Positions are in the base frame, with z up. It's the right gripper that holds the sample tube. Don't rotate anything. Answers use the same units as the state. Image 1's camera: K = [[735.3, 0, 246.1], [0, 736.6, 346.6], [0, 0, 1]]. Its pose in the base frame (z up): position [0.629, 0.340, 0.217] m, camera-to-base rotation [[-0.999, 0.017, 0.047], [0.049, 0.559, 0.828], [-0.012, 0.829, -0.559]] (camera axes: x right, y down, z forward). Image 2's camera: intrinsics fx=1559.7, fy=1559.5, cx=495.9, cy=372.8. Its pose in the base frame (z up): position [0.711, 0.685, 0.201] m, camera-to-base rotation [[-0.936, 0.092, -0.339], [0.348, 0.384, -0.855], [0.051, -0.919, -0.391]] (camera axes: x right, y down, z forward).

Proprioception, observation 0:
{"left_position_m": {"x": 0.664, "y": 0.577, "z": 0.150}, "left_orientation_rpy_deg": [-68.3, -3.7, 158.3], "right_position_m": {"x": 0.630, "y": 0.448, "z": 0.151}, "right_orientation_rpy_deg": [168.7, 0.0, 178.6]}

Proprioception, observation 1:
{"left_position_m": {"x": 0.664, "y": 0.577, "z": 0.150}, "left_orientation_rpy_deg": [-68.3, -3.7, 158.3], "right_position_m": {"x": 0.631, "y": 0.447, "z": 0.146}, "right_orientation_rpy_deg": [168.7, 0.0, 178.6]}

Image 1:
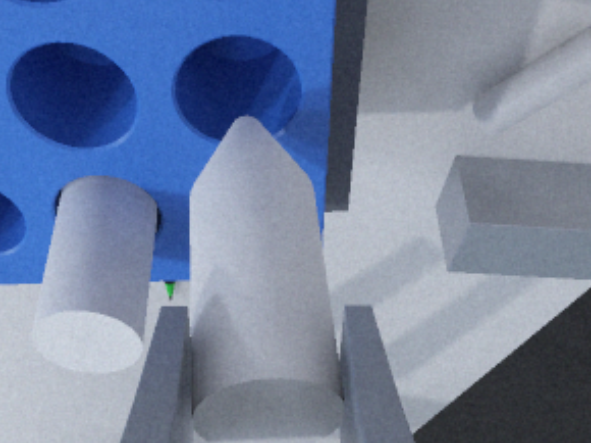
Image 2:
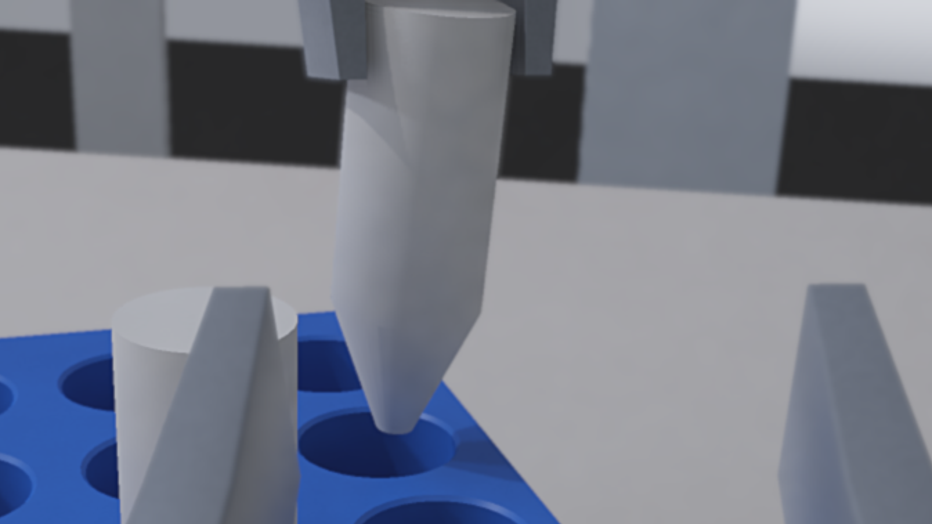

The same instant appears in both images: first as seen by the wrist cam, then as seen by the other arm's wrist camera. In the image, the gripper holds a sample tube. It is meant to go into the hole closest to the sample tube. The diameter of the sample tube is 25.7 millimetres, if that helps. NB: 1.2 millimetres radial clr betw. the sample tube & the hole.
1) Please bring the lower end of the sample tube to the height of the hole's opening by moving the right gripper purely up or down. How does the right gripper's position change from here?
{"x": 0.000, "y": 0.000, "z": -0.005}

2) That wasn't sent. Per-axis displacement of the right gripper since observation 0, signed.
{"x": 0.001, "y": -0.001, "z": -0.005}
